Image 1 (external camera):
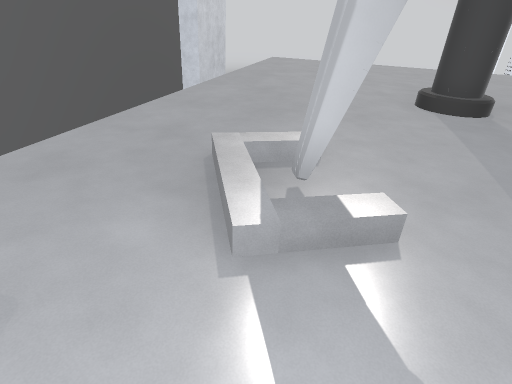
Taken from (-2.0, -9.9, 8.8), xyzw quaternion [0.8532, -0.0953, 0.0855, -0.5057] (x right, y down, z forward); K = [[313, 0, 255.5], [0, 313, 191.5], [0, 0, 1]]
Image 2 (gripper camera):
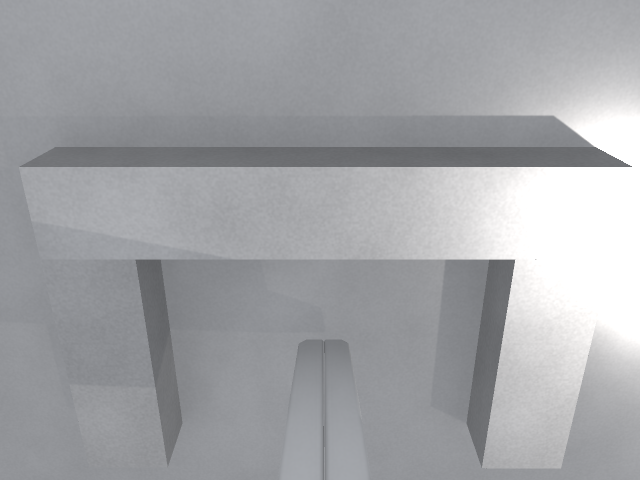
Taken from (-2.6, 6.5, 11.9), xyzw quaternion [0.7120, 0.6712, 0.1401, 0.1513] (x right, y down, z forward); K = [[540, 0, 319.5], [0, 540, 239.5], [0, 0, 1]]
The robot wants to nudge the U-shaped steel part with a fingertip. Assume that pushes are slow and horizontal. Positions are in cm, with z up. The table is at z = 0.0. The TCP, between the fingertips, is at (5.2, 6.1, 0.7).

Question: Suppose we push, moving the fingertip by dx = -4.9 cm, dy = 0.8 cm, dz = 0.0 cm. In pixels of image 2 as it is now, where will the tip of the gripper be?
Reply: (348, 149)

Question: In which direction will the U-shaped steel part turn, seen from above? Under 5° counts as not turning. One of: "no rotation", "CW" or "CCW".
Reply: no rotation
